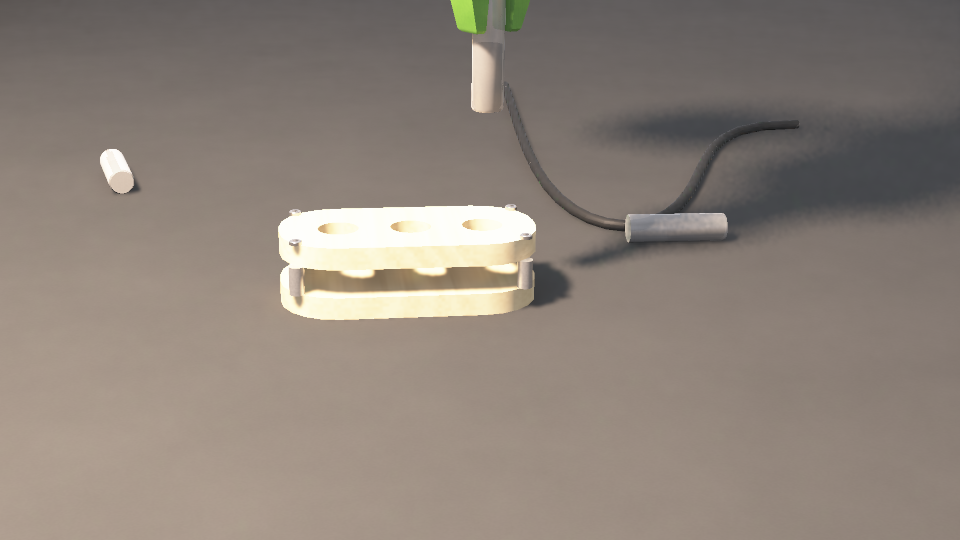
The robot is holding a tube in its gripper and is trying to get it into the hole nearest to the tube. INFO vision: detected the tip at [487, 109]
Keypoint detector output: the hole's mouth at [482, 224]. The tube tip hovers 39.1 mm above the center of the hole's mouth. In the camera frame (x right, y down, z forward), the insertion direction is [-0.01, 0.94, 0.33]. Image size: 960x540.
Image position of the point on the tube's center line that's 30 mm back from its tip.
[488, 17]
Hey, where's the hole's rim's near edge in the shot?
[481, 230]
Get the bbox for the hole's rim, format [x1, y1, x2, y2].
[461, 218, 502, 230]
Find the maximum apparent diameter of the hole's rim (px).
41 px
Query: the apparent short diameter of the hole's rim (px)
12 px
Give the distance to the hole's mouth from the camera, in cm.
46.6 cm
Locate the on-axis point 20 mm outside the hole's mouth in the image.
[482, 167]
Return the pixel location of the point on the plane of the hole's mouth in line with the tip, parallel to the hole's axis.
[485, 223]
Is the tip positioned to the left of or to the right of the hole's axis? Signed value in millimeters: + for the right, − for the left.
1.2
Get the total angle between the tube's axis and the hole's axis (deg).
0°
